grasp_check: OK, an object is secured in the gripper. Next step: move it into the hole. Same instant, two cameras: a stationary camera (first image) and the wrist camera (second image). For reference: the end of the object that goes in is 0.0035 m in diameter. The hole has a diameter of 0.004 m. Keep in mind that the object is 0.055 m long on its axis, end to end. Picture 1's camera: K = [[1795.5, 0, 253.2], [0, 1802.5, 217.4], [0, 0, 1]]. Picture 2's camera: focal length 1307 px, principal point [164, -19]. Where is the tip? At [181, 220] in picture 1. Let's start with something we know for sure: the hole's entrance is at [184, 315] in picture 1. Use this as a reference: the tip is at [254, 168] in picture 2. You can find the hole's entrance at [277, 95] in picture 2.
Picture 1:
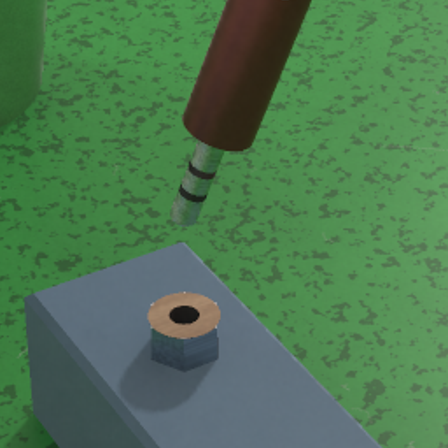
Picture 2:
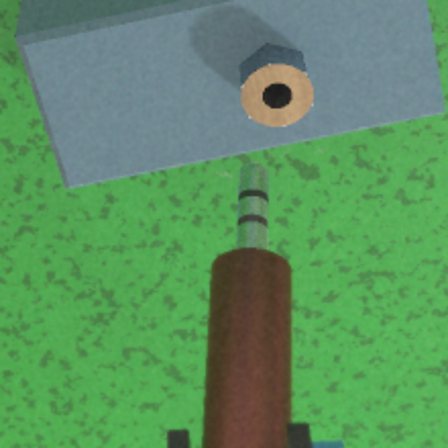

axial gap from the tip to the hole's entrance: 18.6 mm
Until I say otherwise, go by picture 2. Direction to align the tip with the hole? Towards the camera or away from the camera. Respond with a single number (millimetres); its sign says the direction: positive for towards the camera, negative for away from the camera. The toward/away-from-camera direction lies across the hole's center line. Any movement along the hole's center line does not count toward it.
-1.9
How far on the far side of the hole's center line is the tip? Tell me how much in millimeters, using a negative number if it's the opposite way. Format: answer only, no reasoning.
-1.9
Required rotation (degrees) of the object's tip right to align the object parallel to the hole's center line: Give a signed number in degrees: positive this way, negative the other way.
-6.7
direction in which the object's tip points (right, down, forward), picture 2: [0.07, -0.71, 0.70]
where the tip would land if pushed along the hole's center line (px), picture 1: [183, 336]
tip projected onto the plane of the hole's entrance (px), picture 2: [245, 87]
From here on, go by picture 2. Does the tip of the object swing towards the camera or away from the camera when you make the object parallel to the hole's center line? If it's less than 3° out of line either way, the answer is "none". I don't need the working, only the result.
away
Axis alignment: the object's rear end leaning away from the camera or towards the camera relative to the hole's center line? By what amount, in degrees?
17.7° away
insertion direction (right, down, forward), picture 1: [-0.01, 0.81, 0.58]
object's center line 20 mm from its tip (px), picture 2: [250, 318]
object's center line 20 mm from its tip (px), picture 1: [234, 87]
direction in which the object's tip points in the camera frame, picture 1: [-0.33, 0.78, 0.52]
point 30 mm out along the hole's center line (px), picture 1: [181, 122]
